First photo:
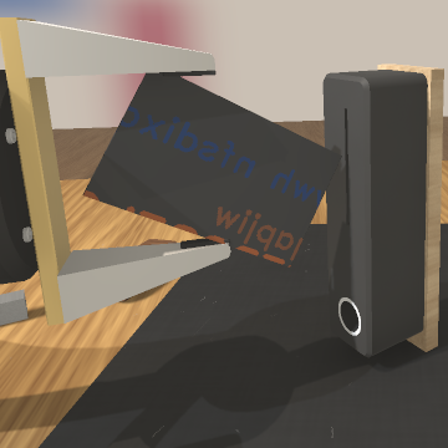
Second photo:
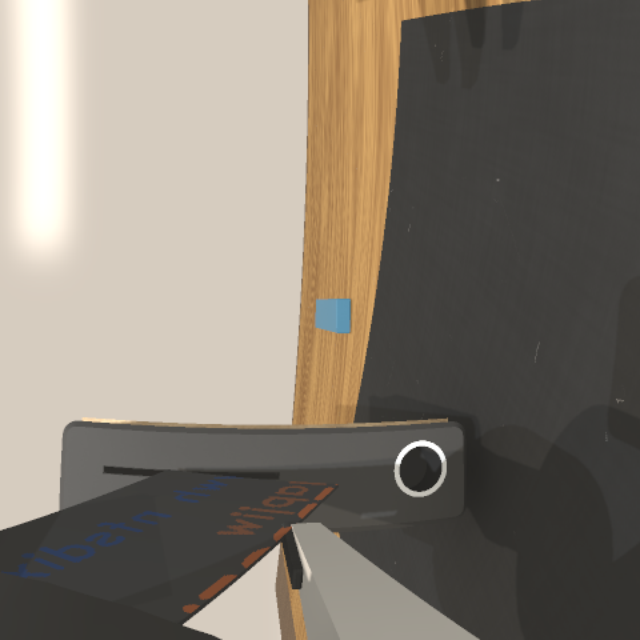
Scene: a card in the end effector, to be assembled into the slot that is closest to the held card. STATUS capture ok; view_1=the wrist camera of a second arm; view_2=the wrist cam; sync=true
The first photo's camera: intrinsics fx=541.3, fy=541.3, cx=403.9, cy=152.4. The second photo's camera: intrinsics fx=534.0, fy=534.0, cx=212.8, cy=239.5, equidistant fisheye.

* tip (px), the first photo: [316, 210]
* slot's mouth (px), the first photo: [346, 168]
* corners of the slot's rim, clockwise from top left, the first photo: [344, 109], [346, 109], [349, 225], [346, 224]
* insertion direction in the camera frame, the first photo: [0.75, -0.15, 0.64]
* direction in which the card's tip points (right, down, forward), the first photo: [0.77, 0.41, 0.50]
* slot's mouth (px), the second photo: [190, 474]
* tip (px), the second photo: [246, 479]
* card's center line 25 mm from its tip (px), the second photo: [199, 506]
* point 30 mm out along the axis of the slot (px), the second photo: [186, 482]
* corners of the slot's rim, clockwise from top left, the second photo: [104, 466], [278, 472], [278, 479], [104, 472]
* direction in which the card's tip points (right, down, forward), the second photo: [0.51, 0.11, 0.85]
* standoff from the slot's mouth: 17.1 mm
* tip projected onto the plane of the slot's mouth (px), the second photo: [243, 474]
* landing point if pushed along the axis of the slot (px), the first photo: [347, 202]

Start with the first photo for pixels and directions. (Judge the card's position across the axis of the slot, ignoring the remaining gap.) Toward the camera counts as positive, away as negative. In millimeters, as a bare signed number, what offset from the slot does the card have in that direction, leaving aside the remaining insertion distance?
-5.4

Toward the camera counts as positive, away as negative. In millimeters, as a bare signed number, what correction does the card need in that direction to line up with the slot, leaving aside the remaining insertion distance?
5.4

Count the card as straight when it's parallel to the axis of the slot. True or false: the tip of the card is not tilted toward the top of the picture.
True

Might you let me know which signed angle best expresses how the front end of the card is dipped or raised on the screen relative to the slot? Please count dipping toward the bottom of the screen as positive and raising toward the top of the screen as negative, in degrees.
+33°

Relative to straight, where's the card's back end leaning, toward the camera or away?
It's leaning away from the camera.

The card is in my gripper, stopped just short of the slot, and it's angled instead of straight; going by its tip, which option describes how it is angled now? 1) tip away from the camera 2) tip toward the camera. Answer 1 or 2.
2

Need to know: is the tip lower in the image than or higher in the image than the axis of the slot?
lower

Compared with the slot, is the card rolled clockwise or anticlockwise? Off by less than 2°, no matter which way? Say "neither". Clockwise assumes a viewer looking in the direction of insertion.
neither
